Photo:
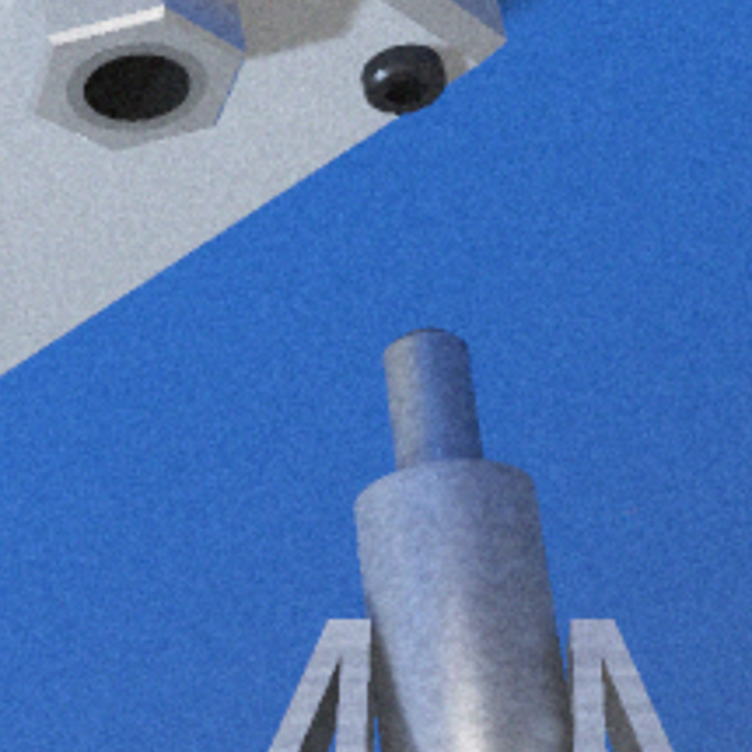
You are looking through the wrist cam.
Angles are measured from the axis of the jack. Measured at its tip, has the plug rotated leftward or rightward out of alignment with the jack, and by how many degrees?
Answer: Rightward, 5°
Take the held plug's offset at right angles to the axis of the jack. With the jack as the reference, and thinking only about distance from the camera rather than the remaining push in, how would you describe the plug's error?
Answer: Further from the camera than the target
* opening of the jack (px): (137, 88)
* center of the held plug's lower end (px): (424, 342)
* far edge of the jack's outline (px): (147, 119)
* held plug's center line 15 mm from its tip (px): (452, 559)
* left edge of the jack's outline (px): (84, 97)
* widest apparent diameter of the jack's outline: 108 px
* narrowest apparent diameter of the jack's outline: 67 px
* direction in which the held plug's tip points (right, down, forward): [-0.12, -0.91, 0.40]
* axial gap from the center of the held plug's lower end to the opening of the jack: 0.012 m
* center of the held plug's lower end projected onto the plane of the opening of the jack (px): (388, 186)
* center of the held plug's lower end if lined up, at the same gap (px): (166, 264)
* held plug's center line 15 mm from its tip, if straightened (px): (473, 558)
